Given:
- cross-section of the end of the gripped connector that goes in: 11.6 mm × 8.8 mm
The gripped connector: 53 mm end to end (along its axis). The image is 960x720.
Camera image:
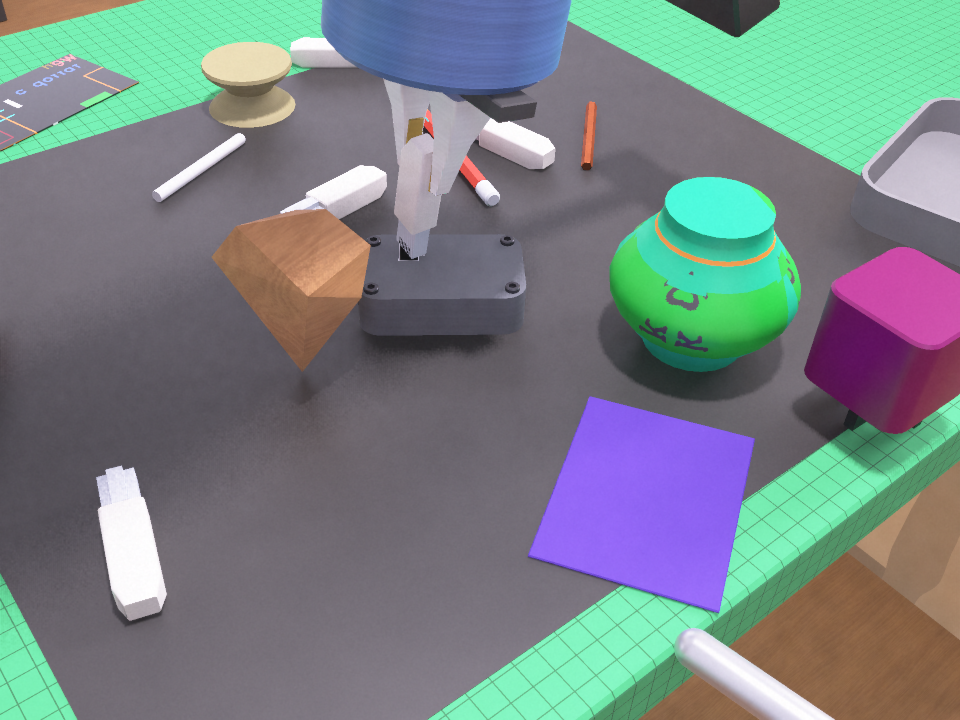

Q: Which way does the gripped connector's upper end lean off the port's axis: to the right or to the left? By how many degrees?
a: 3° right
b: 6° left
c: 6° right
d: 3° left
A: c
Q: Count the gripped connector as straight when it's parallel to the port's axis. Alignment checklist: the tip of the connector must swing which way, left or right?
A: right
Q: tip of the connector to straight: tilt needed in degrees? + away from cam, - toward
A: -10°
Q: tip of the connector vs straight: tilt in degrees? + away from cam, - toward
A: +10°
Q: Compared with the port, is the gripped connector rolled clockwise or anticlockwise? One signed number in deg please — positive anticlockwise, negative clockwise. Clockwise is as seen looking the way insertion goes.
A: 33
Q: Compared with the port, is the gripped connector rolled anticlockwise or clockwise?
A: Anticlockwise
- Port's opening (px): (408,251)
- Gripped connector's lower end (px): (411,247)
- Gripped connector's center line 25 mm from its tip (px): (417,200)
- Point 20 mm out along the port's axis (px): (407,208)
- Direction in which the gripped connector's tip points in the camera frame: [-0.15, 0.60, 0.78]
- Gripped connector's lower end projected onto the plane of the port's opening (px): (411,252)
